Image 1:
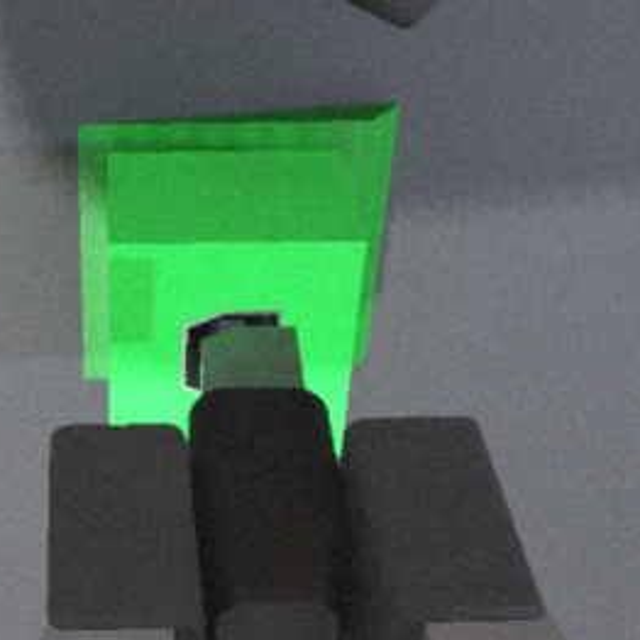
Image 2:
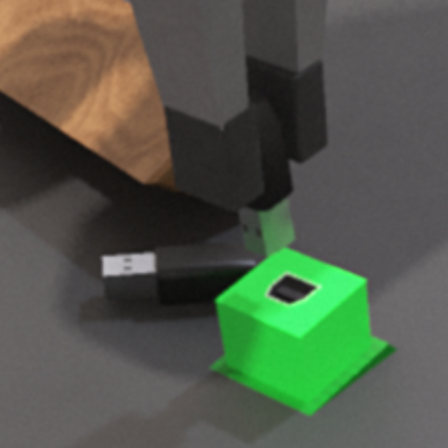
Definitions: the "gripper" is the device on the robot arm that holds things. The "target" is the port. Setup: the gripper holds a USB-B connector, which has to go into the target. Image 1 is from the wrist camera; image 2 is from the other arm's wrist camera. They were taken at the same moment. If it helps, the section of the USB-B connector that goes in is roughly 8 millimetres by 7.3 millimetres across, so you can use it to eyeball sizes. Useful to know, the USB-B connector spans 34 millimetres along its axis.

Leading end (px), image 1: (246, 368)
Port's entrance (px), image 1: (230, 356)
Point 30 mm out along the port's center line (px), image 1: (259, 587)
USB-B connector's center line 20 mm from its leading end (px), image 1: (261, 521)
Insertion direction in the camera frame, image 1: [0.00, -0.67, 0.74]
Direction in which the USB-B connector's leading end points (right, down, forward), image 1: [0.03, -0.65, 0.76]
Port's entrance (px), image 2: (290, 290)
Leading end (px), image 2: (268, 244)
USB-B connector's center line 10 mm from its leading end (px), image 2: (260, 202)
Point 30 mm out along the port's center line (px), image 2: (274, 164)
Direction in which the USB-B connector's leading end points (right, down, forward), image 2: [0.13, 0.75, 0.65]
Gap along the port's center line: 9.3 mm
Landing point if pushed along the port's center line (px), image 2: (273, 281)
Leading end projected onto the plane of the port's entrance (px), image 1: (237, 307)

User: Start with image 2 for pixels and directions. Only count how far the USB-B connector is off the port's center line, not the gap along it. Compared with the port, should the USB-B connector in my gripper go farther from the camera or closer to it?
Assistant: It should go closer to the camera.

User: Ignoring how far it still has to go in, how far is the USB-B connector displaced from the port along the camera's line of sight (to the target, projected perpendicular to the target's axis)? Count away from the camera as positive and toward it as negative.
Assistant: +3.7 mm

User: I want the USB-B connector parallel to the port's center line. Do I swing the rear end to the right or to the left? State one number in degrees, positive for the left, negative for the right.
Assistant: -2.4

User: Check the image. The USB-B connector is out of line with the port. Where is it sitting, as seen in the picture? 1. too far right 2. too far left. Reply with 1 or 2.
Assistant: 2
